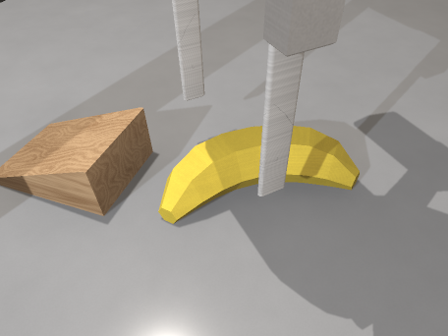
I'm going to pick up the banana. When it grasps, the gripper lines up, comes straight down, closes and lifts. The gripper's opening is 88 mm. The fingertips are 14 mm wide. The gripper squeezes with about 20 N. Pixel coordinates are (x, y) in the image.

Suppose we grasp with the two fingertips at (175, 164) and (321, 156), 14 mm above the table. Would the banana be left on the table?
Yes
